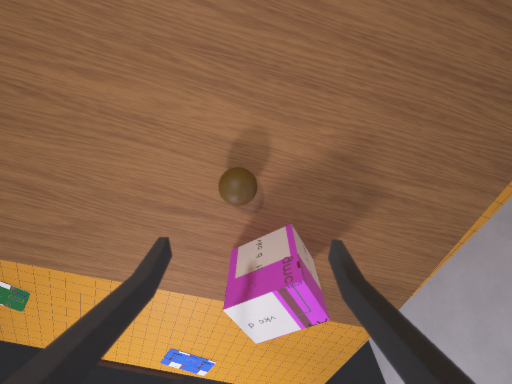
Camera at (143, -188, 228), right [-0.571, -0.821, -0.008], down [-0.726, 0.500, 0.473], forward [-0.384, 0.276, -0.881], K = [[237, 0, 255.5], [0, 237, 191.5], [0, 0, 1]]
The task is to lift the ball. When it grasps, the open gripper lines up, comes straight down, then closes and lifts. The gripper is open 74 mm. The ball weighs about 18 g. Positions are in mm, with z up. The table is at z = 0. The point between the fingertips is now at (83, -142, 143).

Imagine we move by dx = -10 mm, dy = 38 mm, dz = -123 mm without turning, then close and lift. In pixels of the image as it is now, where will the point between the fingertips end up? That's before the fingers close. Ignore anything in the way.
(228, 186)

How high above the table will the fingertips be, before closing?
20 mm

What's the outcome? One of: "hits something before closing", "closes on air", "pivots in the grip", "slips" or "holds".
holds

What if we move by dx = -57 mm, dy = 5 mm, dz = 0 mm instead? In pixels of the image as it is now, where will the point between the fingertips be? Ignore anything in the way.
(301, 315)

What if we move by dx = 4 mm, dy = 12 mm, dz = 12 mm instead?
(222, 274)

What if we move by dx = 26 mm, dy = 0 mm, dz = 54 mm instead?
(175, 339)

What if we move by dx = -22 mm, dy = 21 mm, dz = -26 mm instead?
(244, 256)
